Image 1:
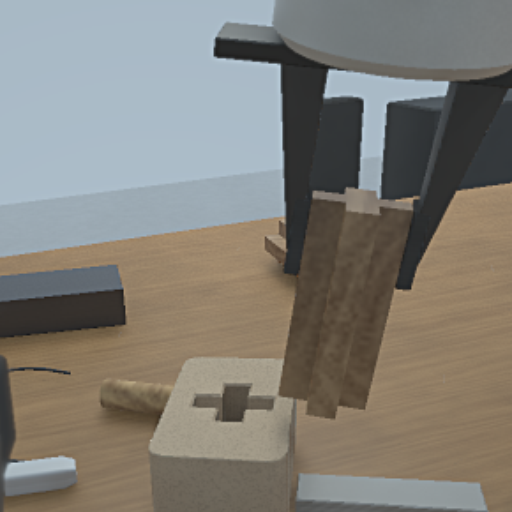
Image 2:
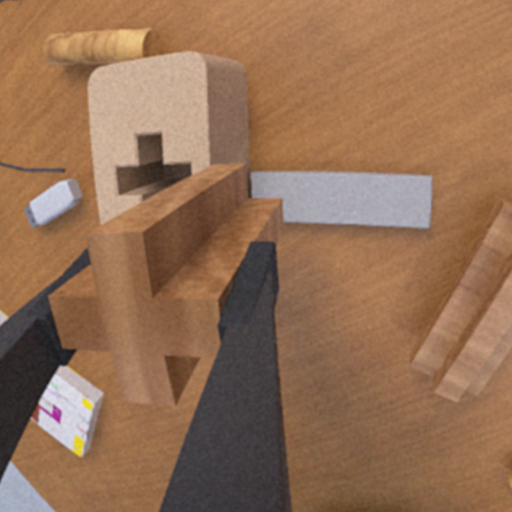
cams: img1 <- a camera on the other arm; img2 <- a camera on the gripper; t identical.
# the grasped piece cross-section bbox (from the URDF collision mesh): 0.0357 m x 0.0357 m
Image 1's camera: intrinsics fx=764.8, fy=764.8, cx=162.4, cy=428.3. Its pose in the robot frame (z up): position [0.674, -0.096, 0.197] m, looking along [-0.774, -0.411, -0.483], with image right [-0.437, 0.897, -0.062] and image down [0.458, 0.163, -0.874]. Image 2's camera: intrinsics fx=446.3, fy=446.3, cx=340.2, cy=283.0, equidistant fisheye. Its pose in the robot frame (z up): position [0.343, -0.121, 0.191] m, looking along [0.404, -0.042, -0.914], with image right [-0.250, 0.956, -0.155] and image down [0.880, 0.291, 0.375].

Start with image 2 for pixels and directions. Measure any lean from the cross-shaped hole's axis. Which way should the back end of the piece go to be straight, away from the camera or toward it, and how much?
Away from the camera, 7 degrees.

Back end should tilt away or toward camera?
away

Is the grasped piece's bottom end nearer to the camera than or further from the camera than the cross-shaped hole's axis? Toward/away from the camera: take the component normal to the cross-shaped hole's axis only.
nearer

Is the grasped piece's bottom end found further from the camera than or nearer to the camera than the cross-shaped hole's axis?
nearer

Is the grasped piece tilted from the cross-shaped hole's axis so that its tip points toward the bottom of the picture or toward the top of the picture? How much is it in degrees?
3° up

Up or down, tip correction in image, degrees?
Down 3°
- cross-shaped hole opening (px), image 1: [233, 401]
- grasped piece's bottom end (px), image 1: [321, 396]
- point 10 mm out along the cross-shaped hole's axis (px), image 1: [232, 381]
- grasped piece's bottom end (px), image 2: [232, 214]
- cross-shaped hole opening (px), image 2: [151, 180]
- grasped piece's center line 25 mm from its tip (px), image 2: [212, 235]
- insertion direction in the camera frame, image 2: [0.15, -0.38, 0.91]
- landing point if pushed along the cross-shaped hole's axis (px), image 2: [242, 208]
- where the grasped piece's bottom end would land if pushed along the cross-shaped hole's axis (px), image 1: [320, 416]
